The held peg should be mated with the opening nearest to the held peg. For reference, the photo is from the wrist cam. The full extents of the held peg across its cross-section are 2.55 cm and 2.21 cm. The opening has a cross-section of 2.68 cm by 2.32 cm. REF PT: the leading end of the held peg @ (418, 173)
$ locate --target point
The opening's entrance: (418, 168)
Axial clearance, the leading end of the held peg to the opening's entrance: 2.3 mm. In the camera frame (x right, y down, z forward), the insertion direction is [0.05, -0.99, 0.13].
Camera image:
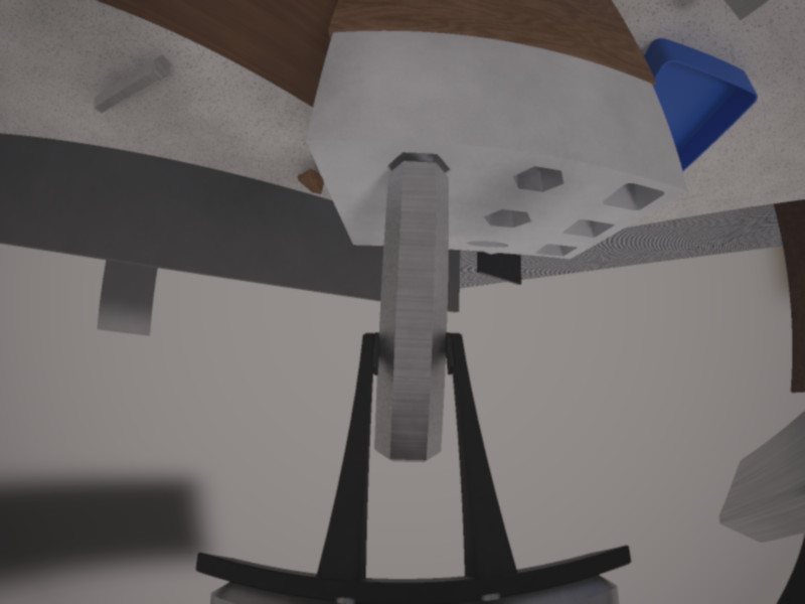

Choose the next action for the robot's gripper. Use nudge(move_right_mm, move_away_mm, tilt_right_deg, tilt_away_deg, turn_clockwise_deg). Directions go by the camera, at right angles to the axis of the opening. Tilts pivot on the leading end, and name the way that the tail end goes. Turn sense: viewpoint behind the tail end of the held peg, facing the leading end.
nudge(-0.1, -0.5, 0, 0, 0)
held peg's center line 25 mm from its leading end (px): (416, 227)
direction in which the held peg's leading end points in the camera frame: [0.04, -0.99, 0.14]
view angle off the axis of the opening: 59.4°
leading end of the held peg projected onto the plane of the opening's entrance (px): (418, 168)
